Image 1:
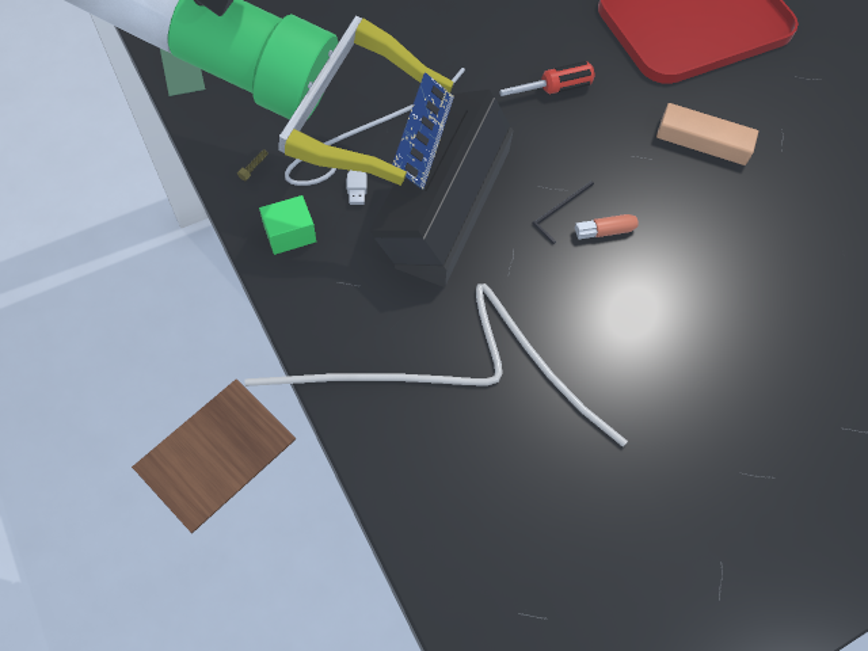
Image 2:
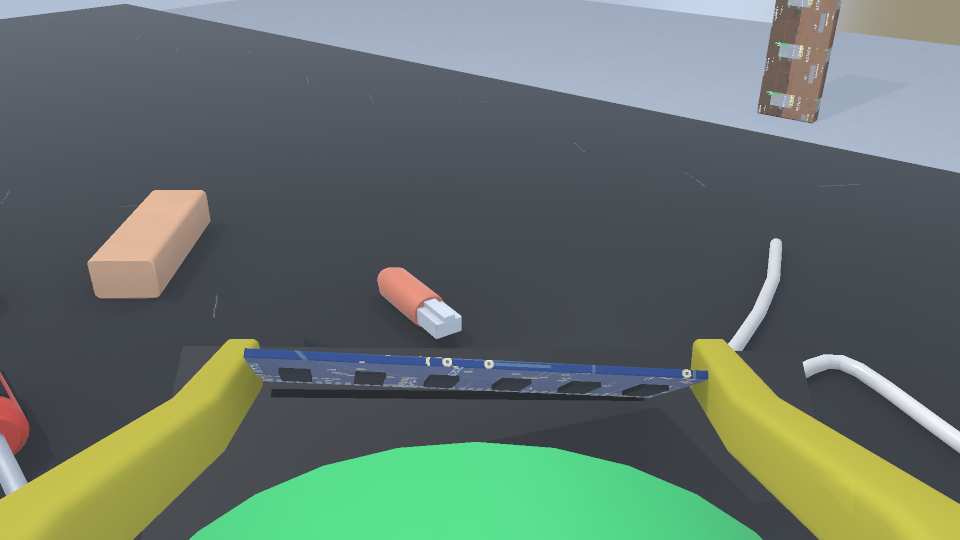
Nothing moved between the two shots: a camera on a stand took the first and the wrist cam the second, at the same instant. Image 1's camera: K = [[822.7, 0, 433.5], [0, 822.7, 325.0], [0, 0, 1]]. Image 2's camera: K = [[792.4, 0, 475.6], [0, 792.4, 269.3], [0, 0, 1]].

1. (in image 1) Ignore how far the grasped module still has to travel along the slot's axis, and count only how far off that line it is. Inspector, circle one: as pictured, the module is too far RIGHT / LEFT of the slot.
Left

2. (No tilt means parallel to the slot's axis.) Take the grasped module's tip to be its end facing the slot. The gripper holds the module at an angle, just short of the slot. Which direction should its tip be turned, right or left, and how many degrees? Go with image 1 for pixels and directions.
Left, 17 degrees

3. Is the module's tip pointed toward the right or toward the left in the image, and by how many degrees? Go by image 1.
Toward the right, 17°
